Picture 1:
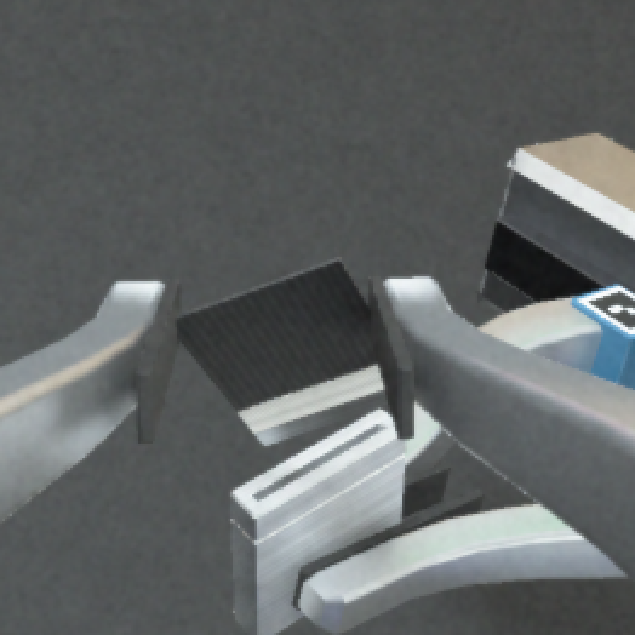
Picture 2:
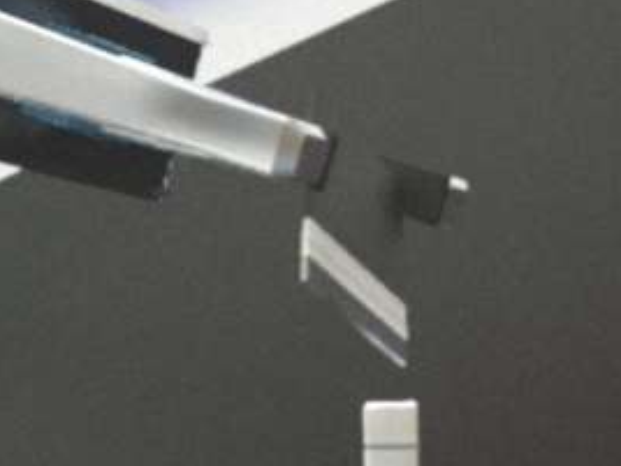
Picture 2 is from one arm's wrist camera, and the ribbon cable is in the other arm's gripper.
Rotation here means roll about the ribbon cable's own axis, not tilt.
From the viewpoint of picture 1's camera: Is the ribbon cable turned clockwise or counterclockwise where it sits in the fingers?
counterclockwise
